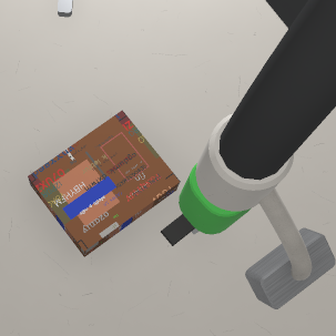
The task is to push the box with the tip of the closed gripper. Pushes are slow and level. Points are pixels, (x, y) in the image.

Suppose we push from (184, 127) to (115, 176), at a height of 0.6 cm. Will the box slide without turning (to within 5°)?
Yes

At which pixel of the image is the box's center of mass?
(103, 183)

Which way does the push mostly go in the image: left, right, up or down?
left
